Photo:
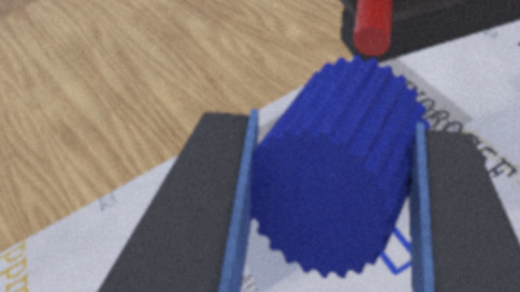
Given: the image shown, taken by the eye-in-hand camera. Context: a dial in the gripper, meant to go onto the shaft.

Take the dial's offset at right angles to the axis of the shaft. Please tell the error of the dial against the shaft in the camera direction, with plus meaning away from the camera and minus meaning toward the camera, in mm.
+1.6 mm
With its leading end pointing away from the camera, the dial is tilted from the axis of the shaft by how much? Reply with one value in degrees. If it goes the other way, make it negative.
+13
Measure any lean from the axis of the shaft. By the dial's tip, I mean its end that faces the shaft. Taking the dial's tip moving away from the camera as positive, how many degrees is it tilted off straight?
13°
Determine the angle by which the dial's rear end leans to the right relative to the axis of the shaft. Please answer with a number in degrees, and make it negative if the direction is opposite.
-14
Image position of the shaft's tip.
[371, 41]
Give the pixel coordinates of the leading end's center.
[364, 119]
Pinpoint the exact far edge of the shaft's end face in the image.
[370, 55]
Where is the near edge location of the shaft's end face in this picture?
[372, 26]
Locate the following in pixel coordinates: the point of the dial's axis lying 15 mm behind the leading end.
[329, 178]
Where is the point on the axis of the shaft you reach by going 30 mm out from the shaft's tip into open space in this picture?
[357, 197]
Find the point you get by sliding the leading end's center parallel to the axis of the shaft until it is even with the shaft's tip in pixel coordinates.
[370, 49]
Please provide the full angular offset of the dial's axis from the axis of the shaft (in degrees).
19
